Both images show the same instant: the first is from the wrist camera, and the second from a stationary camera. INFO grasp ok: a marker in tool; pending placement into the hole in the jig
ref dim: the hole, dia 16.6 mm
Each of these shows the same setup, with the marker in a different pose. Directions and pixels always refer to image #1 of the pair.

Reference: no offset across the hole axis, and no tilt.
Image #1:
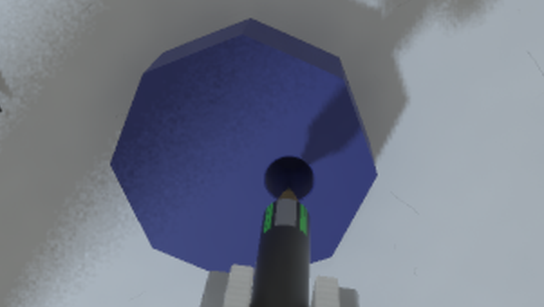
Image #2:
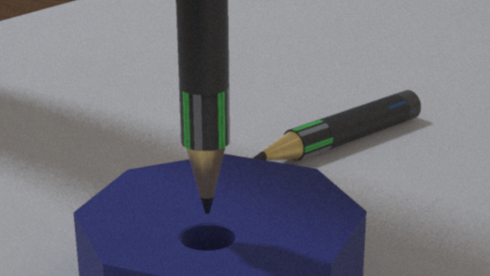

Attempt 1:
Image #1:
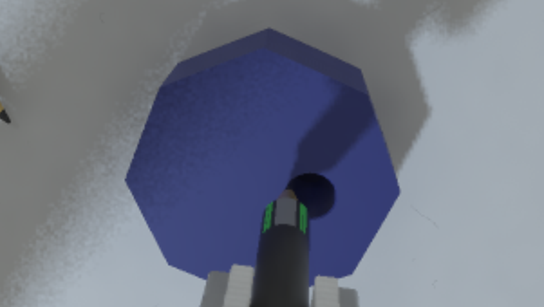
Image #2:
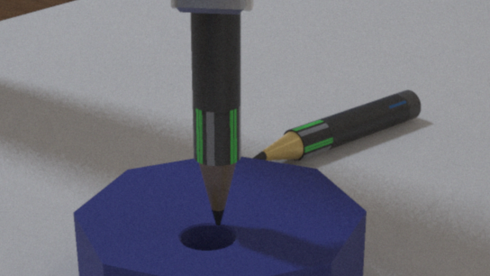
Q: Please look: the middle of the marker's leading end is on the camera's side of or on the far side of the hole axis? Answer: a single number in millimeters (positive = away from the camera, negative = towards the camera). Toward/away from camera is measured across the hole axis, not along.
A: -2.9
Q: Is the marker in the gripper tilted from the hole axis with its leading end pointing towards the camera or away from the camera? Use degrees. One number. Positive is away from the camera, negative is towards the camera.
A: 0
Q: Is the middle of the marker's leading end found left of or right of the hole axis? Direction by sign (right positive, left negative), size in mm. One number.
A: -7.4
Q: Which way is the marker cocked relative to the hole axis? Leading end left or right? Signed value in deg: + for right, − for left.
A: 0
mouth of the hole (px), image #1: (310, 196)
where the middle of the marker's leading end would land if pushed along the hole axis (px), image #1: (288, 187)

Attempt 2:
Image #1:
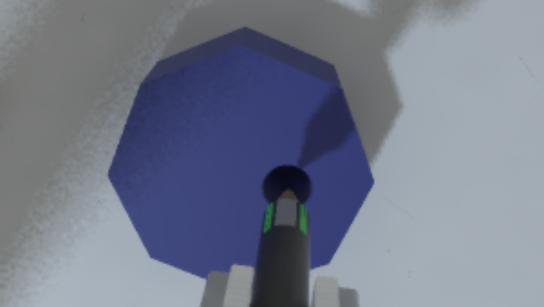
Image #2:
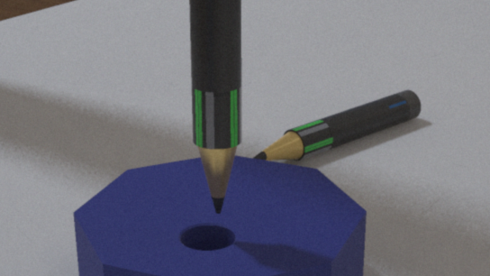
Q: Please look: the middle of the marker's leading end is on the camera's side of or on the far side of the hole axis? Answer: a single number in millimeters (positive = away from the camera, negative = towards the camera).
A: -3.2
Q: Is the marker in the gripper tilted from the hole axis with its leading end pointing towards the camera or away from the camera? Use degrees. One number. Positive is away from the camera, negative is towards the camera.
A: 0
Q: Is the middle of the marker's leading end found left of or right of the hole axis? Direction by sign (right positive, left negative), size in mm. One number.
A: 0.5
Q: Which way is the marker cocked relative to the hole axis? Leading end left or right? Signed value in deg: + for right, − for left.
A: 2
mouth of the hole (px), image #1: (287, 188)
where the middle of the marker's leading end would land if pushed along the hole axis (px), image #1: (288, 179)

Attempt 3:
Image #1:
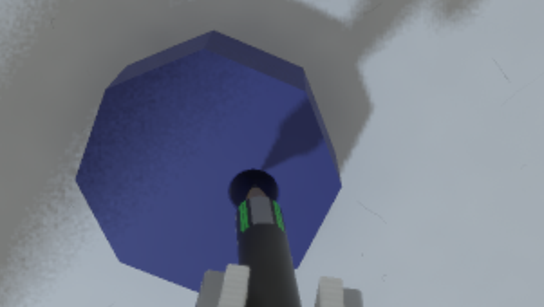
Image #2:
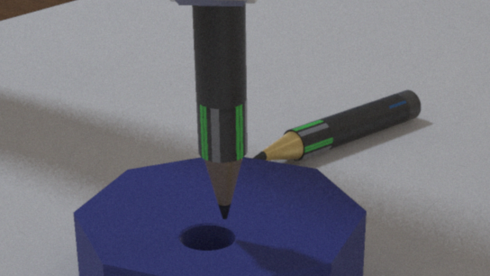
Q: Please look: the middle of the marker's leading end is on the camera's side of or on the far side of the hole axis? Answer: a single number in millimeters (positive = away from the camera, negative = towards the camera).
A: -5.2
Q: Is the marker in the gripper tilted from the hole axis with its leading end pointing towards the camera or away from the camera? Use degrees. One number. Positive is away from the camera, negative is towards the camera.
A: 0
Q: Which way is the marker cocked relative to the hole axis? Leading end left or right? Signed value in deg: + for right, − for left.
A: -6
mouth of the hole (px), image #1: (254, 192)
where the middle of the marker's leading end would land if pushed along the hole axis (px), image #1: (255, 178)
